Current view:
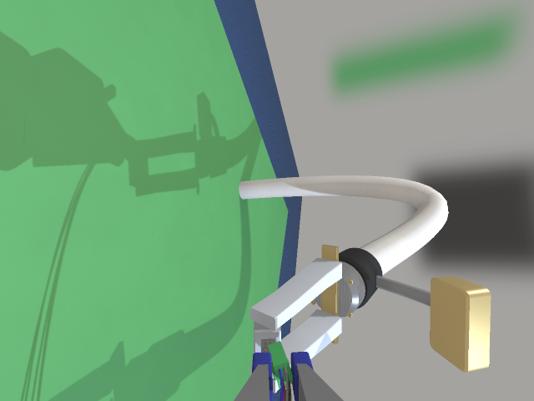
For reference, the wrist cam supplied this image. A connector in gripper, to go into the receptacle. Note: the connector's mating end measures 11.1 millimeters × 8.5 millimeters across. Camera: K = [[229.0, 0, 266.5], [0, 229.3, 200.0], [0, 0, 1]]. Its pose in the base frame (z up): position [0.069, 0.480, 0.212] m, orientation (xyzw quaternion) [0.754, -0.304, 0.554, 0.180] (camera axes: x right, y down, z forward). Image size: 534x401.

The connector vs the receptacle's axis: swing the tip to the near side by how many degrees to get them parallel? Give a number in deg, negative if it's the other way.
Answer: 2
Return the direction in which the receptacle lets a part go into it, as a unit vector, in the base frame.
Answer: [0.74, -0.58, -0.34]
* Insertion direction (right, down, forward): [-0.02, -0.04, 1.00]
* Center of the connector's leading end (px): [276, 350]
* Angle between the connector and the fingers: 9°
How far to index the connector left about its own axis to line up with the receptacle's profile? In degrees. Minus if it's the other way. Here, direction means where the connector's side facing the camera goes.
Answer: -14
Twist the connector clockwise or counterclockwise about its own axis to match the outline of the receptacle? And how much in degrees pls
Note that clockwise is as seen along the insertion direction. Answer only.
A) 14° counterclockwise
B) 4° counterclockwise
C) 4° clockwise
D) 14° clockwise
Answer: D
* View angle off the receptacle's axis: 35°
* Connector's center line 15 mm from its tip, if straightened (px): [277, 368]
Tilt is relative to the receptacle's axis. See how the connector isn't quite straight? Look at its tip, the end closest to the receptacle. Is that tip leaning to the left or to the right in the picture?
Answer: Left
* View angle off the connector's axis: 35°
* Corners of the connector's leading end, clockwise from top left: [267, 345], [280, 340], [284, 356], [271, 361]
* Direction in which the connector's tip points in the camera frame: [-0.17, 0.01, 0.99]
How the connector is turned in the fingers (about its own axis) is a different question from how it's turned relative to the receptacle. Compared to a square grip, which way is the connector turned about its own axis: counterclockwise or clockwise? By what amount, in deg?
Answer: 14° counterclockwise
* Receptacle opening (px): [267, 347]
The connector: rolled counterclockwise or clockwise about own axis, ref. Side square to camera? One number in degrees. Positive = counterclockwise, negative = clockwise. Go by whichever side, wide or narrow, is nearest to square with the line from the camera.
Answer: -4
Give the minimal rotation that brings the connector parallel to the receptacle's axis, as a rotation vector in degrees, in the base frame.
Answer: [-5, -7, 2]
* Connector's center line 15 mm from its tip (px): [281, 367]
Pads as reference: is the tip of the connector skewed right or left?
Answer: Left
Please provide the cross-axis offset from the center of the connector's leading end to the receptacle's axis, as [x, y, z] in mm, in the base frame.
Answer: [-1.2, 1.3, -4.9]
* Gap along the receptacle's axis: 3 mm
